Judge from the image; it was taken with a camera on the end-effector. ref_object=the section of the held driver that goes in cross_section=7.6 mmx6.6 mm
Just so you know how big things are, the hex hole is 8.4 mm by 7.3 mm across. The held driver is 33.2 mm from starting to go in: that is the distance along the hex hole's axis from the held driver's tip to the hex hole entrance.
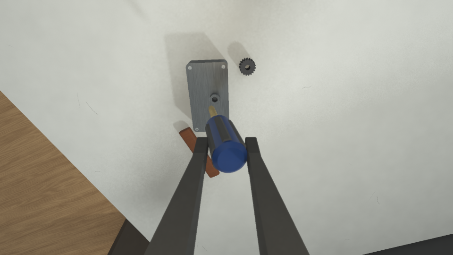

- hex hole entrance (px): x=214, y=99
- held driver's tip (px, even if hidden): x=211, y=108
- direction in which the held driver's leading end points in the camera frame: [-0.18, -0.37, 0.91]
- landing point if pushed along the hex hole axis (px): x=212, y=98
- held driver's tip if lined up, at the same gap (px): x=213, y=108

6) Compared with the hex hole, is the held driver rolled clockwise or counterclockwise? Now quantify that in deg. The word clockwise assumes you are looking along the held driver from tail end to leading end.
Unclear from this view: probably between 18° clockwise and 26° counterclockwise. I'd look again from closer, or from another side.

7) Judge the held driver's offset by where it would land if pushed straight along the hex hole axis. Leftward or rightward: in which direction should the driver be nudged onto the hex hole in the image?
Rightward

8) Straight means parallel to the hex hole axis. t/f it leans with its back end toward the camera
true

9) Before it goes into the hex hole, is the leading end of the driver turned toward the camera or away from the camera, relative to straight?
away
